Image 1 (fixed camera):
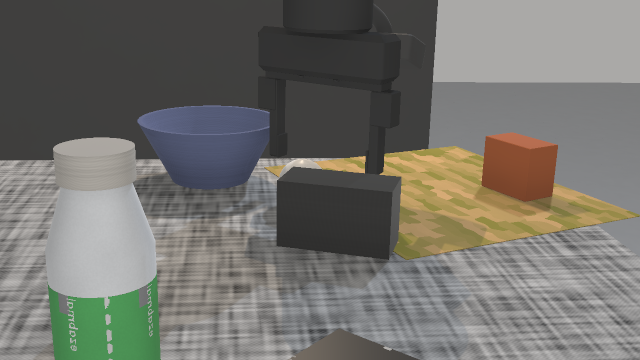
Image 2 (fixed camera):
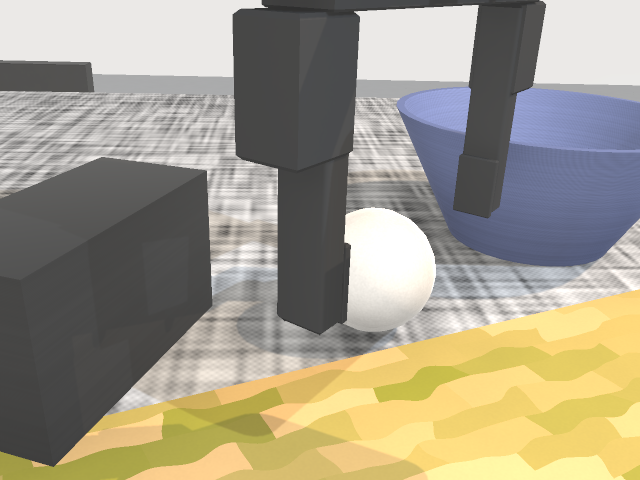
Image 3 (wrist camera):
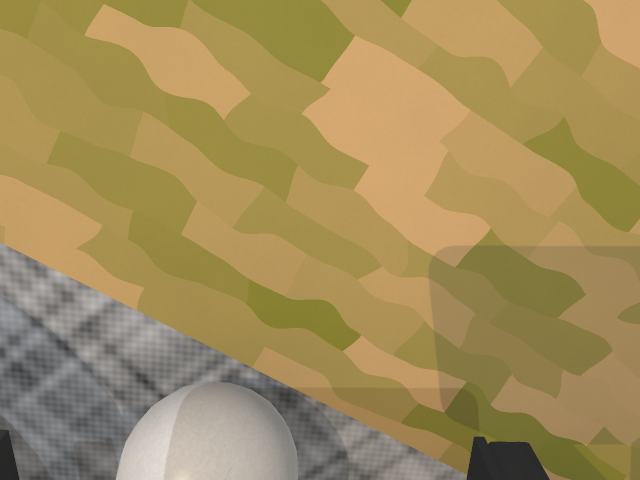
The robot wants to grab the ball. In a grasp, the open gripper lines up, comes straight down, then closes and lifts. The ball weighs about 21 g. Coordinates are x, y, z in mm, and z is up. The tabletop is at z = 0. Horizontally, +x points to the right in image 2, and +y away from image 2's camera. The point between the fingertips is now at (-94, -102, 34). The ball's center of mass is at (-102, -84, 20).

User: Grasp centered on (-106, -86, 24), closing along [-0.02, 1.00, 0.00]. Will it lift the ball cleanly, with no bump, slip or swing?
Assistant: Yes
